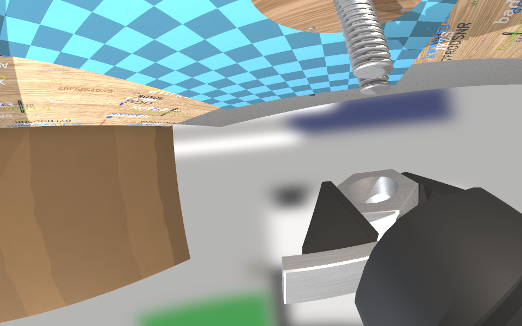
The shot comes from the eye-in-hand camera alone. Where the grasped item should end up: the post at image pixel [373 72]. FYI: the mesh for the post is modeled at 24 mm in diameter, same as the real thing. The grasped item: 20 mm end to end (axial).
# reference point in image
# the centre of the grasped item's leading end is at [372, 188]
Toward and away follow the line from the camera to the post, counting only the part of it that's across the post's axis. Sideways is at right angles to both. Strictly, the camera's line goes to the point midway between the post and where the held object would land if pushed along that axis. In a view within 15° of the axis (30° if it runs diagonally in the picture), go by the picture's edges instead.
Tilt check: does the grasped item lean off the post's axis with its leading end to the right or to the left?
Left

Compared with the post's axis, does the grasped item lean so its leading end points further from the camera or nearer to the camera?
Nearer

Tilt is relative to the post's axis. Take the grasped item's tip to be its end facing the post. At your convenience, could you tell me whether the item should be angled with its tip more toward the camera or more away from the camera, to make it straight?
Away

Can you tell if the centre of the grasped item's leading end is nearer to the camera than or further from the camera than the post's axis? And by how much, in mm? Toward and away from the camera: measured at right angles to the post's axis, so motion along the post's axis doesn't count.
14.5 mm nearer

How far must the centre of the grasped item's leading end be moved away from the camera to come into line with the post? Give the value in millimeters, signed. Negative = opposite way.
14.5
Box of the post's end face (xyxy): [354, 64, 392, 78]
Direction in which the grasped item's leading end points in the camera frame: [-0.31, -0.92, -0.26]
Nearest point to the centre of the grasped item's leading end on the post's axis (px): [387, 182]
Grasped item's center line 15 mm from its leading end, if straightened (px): [372, 219]
